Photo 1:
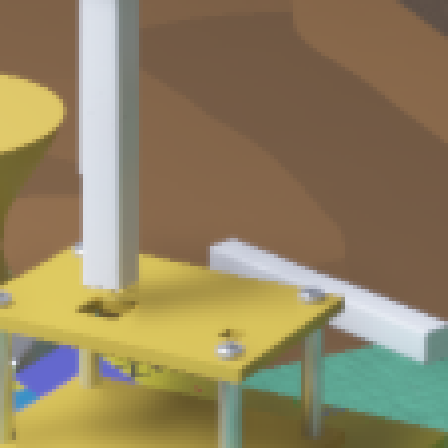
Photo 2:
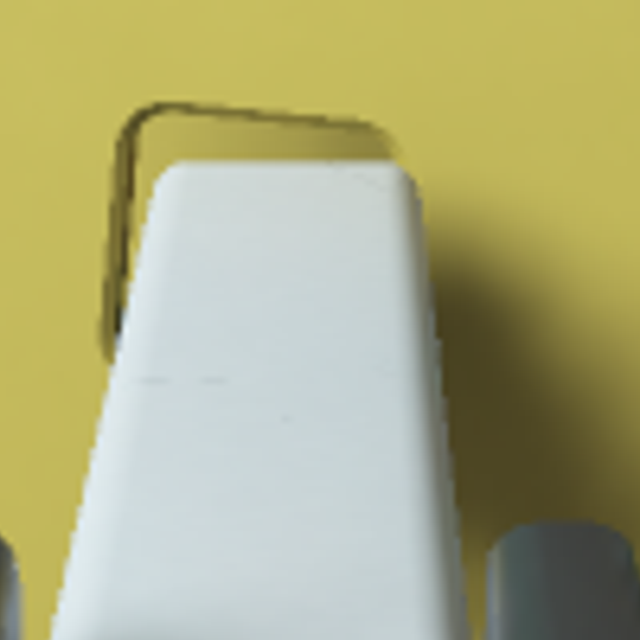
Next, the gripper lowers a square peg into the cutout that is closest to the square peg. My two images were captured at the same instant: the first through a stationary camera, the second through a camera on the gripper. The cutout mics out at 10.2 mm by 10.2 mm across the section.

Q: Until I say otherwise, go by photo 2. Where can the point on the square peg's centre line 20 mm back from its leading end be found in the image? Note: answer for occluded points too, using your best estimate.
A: (280, 409)

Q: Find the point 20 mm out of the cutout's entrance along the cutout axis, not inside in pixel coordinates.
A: (200, 374)

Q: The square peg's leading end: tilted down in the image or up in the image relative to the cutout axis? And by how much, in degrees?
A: 1 deg down

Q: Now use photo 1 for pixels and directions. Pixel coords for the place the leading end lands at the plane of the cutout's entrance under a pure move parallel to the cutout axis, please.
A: (111, 304)

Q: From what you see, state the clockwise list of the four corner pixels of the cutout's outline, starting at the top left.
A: (74, 310), (99, 295), (138, 304), (114, 319)

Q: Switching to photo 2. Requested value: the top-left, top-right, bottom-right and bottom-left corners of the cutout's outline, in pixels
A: (131, 111), (399, 137), (375, 402), (109, 375)

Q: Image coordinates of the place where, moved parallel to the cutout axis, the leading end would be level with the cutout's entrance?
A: (298, 266)

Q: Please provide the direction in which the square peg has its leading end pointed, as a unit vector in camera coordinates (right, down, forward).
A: [0.00, -0.06, 1.00]

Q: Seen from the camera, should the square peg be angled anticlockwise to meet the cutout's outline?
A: No

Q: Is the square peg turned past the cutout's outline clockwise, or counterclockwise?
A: counterclockwise

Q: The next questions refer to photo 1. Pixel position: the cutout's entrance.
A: (107, 307)

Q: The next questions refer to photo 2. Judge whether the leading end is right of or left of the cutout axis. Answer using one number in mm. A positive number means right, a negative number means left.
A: 1.7

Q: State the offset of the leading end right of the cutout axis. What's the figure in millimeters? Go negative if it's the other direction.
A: 1.7

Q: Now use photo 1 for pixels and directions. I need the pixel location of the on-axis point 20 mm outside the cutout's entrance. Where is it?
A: (104, 222)

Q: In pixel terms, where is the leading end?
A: (111, 283)

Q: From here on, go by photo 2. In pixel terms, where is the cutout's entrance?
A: (253, 256)

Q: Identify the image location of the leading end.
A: (286, 294)
